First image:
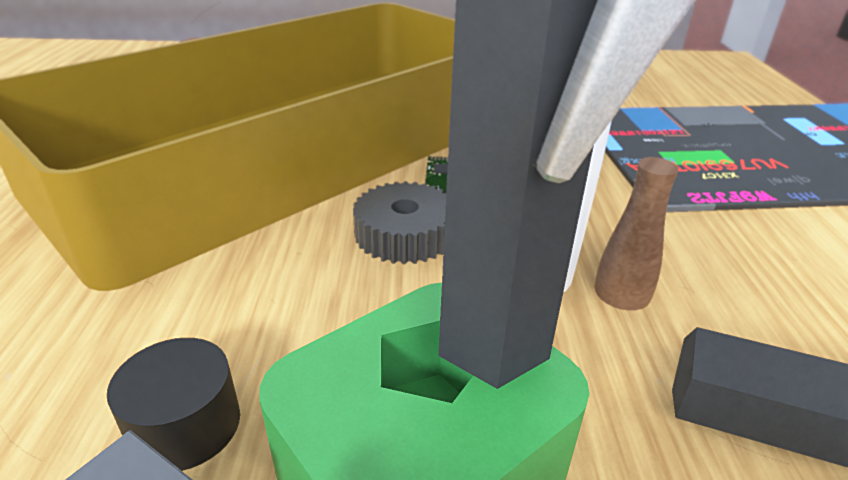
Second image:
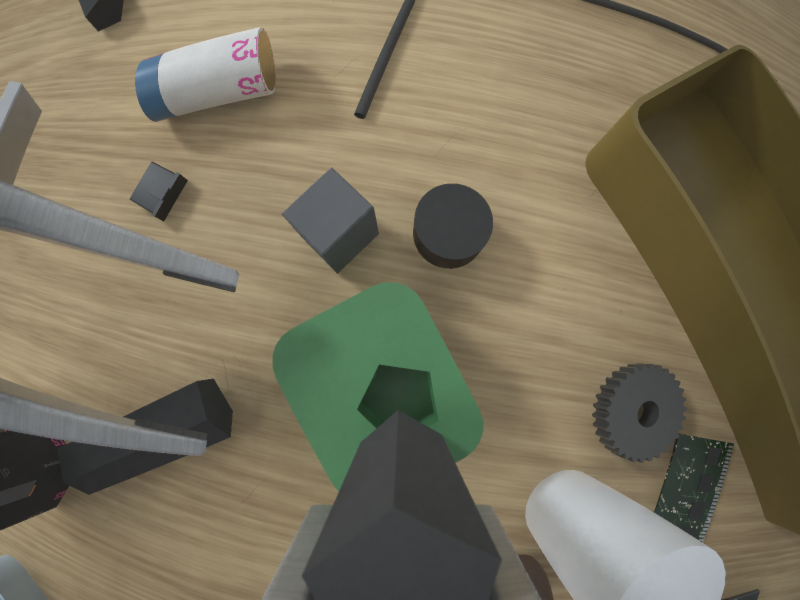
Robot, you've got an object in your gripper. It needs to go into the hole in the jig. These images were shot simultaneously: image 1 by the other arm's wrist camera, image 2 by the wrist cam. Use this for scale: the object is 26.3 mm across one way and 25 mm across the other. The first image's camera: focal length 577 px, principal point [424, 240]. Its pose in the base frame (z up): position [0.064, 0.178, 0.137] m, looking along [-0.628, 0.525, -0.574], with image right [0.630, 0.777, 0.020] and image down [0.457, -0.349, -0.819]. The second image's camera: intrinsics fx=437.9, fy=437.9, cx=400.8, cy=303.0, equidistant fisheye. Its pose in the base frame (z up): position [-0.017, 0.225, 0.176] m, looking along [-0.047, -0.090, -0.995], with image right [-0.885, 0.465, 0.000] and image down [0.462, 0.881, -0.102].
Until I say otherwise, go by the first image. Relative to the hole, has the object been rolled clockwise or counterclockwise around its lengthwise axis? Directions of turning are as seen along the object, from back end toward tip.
Clockwise

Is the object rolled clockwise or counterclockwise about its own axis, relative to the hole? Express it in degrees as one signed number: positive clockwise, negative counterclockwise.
22

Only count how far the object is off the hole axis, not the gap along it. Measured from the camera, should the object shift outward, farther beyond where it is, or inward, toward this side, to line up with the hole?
Inward

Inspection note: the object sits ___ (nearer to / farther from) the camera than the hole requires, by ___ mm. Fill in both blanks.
Farther from, 5.8 mm

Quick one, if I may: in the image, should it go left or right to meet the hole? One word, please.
left

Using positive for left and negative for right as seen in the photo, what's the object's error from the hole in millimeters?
-14.9 mm
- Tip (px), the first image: [492, 344]
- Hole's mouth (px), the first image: [428, 358]
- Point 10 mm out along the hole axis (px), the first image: [429, 327]
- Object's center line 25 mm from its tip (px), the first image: [502, 262]
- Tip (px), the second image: [402, 451]
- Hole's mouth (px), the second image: [399, 402]
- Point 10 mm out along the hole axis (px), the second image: [399, 406]
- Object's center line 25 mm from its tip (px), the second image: [402, 472]
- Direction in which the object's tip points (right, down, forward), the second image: [0.00, 0.10, 0.99]
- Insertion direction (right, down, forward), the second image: [0.00, 0.10, 0.99]
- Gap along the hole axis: 0.9 mm
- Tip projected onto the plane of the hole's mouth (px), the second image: [402, 450]
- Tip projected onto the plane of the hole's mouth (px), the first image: [492, 347]

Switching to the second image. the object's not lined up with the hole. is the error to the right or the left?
to the right
